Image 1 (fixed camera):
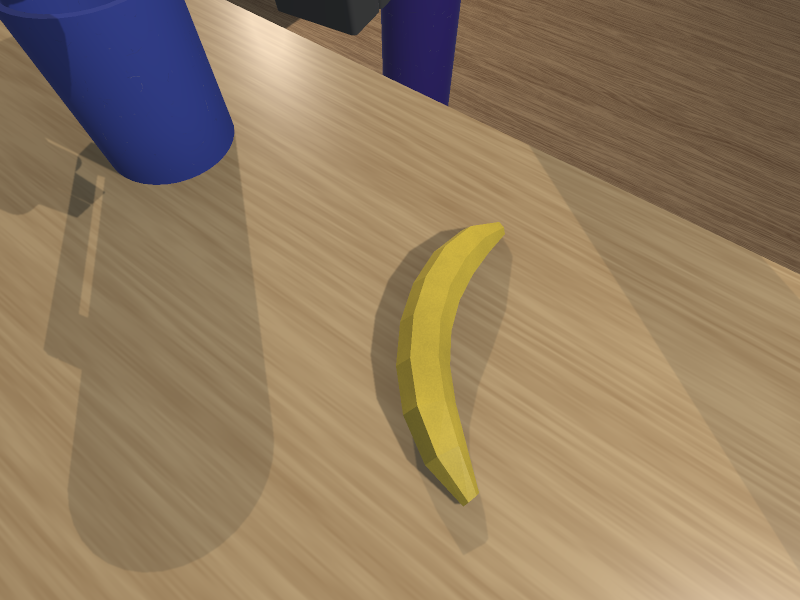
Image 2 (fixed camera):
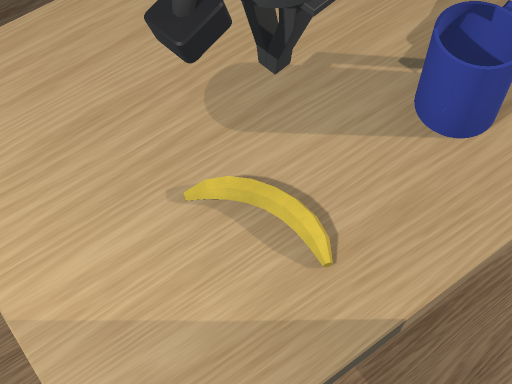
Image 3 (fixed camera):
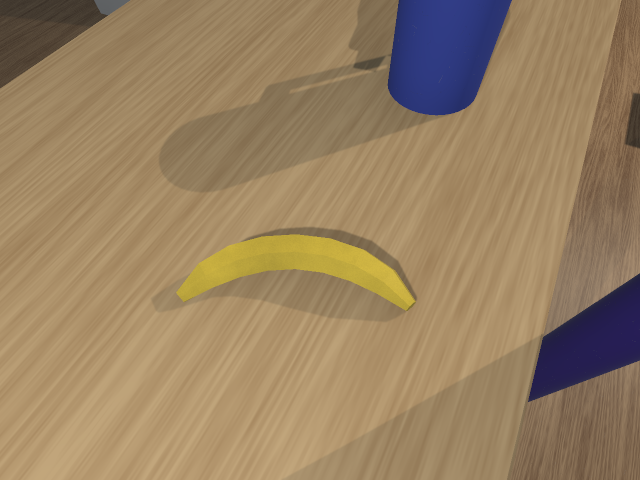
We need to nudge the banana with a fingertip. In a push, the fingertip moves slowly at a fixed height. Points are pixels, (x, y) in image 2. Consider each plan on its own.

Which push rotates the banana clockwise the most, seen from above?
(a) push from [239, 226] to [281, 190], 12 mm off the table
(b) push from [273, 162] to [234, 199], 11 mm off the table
(a)
